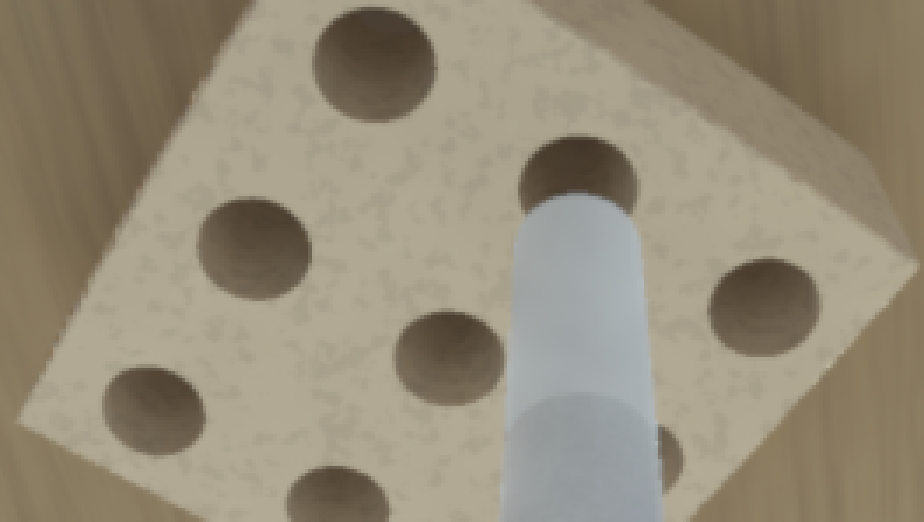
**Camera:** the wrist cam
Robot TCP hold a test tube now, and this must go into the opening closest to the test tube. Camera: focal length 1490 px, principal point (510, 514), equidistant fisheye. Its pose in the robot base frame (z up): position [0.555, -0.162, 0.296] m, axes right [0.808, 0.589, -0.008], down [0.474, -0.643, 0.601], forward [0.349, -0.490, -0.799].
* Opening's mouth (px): (578, 190)
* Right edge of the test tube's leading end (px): (633, 243)
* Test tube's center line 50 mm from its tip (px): (580, 431)
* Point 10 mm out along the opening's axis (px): (580, 214)
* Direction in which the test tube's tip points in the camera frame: [0.03, -0.64, 0.77]
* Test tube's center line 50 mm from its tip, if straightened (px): (588, 417)
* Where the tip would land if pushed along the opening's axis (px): (572, 172)
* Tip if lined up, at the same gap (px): (584, 265)

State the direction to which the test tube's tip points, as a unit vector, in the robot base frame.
[-0.01, 0.05, -1.00]

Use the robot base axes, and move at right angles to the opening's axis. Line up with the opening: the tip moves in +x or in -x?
+x

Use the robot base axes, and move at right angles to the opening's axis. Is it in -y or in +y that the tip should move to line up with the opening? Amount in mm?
-y, 2 mm

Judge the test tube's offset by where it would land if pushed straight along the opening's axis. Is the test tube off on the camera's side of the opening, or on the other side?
the camera's side

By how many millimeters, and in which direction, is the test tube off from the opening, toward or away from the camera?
3 mm toward the camera

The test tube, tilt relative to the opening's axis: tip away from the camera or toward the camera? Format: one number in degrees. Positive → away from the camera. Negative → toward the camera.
-2

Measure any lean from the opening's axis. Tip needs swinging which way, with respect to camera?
Away from the camera.

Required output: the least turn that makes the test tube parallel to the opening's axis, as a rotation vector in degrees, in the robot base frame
[-3, -1, 0]

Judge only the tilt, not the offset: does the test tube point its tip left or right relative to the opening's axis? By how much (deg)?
Right, 1°

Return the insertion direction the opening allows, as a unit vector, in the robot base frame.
[0.00, 0.00, -1.00]
